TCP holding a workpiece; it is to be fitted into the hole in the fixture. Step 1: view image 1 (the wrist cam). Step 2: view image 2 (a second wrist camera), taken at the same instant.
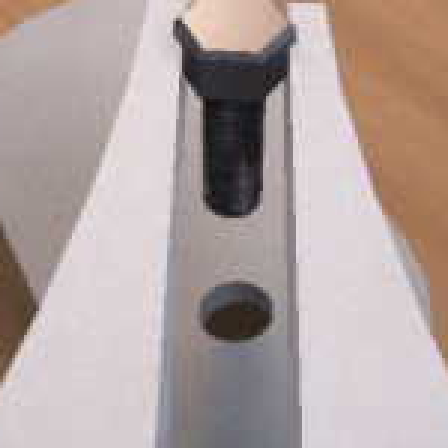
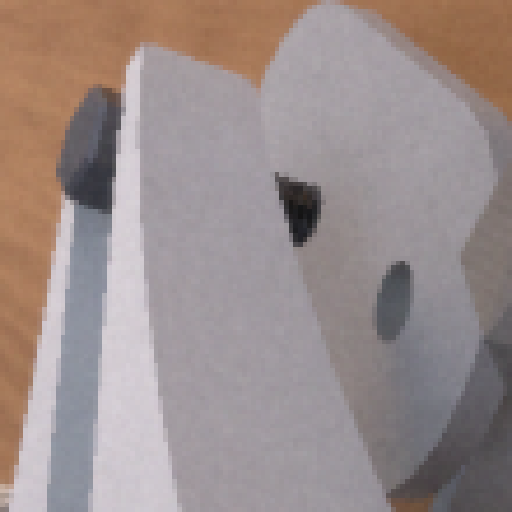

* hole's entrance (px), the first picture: [235, 311]
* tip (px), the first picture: [232, 198]
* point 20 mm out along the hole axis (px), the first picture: [222, 178]
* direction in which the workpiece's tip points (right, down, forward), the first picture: [-0.02, 0.76, 0.65]
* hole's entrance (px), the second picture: [393, 301]
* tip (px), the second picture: [308, 217]
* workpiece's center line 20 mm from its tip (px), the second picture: [102, 148]
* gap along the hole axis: 7 mm
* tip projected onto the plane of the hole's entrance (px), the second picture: [379, 232]
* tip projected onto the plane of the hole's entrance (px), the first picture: [236, 242]
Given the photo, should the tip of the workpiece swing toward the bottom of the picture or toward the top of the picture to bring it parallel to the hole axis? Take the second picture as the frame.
up
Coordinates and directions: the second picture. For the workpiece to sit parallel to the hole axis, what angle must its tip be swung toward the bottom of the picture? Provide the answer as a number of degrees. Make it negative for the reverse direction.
-5
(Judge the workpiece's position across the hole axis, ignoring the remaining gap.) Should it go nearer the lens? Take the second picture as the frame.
Yes
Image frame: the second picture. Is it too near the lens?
No
